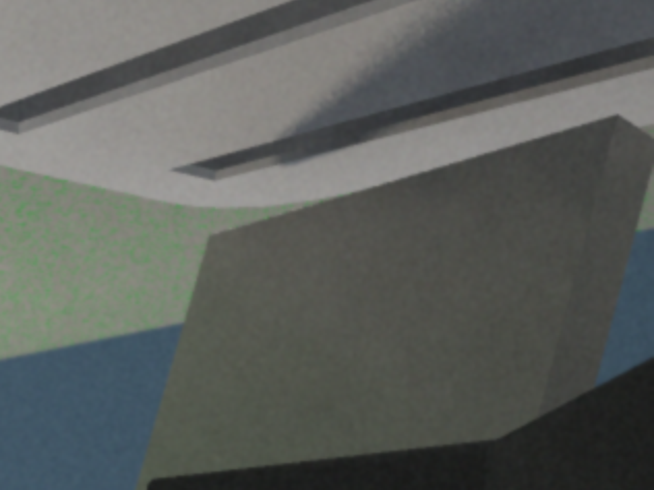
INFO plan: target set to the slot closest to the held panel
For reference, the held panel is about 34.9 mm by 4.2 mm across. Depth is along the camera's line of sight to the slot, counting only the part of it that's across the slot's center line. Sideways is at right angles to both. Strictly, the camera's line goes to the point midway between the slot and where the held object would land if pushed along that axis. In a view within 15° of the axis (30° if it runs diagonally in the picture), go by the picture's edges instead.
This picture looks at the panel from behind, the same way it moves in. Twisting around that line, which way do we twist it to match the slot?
Clockwise.

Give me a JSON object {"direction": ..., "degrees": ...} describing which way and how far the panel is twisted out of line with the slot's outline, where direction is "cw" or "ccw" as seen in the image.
{"direction": "ccw", "degrees": 10}

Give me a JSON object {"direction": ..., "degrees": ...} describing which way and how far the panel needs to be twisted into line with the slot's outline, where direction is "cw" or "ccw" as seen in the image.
{"direction": "cw", "degrees": 10}

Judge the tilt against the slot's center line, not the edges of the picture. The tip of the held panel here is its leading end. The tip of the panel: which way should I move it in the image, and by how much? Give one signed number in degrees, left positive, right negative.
11°

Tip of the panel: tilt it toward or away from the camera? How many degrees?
Toward, 14°

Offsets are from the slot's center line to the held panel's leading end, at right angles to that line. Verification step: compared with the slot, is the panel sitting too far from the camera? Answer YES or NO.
YES

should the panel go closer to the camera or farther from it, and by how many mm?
closer to the camera, 1.3 mm

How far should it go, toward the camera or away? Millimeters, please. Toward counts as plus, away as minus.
+1.3 mm
